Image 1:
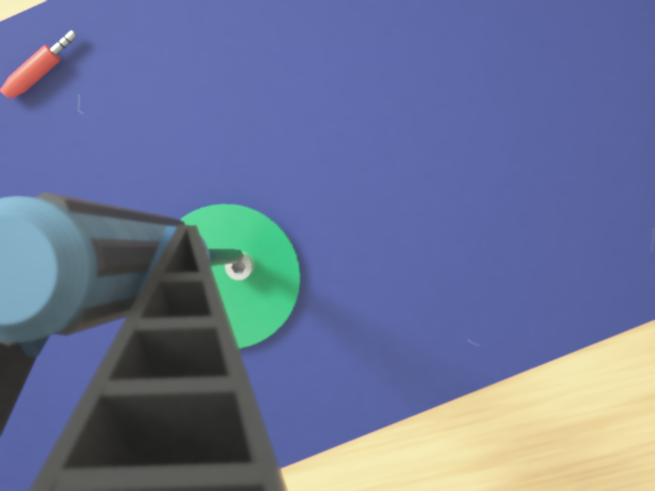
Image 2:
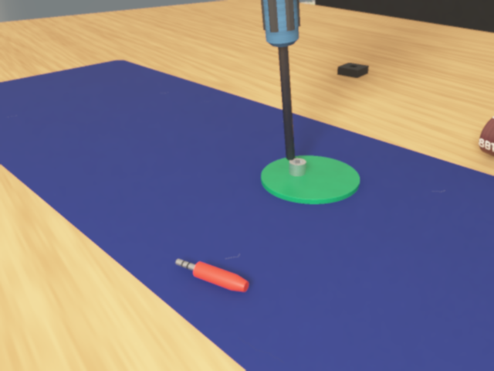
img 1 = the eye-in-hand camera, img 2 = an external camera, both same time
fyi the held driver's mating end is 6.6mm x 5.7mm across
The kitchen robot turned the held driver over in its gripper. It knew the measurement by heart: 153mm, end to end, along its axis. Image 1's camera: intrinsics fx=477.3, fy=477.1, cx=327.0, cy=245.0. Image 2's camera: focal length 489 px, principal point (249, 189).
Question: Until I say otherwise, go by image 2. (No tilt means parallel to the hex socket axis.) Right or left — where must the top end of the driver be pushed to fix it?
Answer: It must be pushed to the right.

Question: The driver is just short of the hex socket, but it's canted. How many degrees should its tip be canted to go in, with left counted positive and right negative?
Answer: +5.0°

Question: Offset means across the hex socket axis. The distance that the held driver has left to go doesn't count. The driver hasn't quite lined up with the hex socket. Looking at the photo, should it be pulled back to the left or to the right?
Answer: It should be pulled back to the right.

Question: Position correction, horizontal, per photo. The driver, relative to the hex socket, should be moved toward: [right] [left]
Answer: Right

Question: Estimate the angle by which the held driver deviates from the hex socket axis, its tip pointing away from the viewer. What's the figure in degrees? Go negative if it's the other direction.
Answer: 3.7

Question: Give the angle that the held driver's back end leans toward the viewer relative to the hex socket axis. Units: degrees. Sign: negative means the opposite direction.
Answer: 3.7

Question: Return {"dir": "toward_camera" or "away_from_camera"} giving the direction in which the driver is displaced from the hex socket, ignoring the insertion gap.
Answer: {"dir": "toward_camera"}

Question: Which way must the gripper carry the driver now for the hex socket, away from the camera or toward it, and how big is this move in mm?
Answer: Away from the camera, 2 mm.
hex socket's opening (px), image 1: (238, 267)
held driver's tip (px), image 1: (237, 255)
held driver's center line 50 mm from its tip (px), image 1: (207, 257)
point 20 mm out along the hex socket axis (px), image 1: (229, 273)
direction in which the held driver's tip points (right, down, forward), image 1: [0.02, 0.01, 1.00]
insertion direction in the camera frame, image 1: [0.00, -0.10, 1.00]
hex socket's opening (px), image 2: (297, 161)
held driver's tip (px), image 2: (290, 158)
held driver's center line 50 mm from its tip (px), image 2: (286, 92)
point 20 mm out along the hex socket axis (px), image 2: (298, 136)
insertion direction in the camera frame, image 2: [0.01, 0.88, 0.47]
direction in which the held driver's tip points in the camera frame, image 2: [0.10, 0.85, 0.51]
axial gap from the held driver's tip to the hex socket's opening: 3 mm
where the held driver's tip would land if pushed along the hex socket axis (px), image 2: (290, 162)
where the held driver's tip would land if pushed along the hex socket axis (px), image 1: (238, 255)
